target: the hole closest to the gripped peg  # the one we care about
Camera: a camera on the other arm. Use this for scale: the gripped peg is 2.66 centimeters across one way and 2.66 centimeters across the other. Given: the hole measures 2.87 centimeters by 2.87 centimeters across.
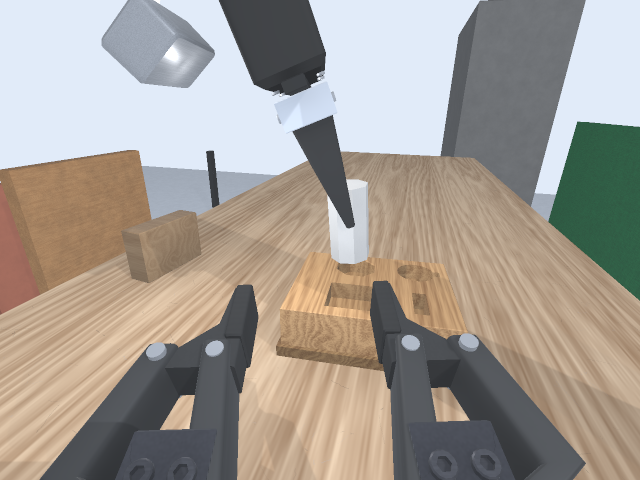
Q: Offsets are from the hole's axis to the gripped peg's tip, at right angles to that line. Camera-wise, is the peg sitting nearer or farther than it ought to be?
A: nearer
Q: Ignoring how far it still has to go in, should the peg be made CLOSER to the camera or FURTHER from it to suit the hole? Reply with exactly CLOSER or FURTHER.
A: FURTHER
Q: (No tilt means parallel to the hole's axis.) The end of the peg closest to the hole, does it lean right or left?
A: It leans right.
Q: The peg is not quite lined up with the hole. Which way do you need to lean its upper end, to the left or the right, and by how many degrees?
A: To the right, 5°
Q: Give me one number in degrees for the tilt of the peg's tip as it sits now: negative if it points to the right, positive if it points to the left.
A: -5°
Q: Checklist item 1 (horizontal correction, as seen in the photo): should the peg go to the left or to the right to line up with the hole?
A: Right
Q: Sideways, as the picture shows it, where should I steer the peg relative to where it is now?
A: Further right
